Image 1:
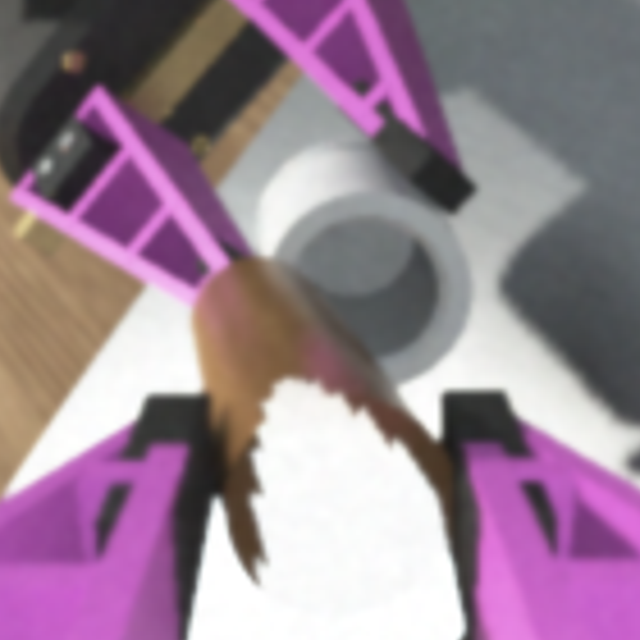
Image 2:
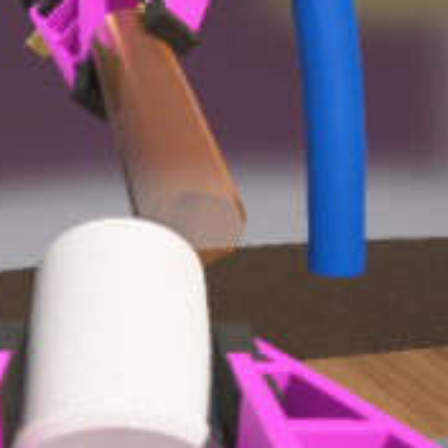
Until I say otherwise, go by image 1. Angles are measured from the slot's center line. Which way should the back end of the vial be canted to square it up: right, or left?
It should be canted left.
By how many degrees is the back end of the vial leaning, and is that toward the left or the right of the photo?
6°, toward the right.
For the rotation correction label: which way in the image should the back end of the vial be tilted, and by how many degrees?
Left, 6°
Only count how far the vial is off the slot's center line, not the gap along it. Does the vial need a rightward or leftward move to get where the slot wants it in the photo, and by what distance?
Rightward, 18 mm
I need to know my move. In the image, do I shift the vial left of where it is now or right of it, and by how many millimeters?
Right of it, 18 mm
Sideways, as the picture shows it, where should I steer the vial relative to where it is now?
Further right
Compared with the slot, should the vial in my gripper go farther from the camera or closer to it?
It should go closer to the camera.
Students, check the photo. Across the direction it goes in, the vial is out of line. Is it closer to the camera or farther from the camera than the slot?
Farther
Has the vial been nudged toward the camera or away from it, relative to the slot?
Away from it
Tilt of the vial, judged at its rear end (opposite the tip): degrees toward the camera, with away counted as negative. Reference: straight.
5°
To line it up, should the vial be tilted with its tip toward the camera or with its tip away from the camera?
Tilt it 5° with its tip toward the camera.
